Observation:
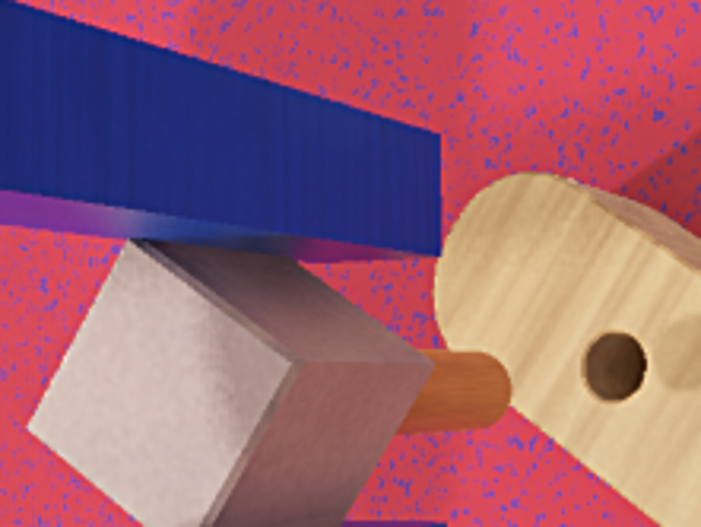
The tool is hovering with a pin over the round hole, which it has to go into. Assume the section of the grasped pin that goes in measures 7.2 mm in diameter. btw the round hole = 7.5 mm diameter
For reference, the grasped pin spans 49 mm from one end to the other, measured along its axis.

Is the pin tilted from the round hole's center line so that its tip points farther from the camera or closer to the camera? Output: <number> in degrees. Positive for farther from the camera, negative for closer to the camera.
9.2
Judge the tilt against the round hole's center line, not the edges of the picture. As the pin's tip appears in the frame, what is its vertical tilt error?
Tip tilted up
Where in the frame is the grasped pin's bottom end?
(475, 390)
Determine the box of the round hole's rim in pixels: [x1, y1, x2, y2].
[582, 331, 645, 401]
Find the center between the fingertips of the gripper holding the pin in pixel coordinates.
(385, 390)
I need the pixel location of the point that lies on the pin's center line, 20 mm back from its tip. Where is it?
(370, 392)
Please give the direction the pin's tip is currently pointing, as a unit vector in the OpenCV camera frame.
[0.38, -0.01, 0.93]
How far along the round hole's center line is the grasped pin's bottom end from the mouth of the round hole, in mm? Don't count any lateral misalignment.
26.1 mm
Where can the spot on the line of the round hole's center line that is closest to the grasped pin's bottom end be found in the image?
(476, 345)
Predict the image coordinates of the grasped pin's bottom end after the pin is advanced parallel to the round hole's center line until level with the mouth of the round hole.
(613, 405)
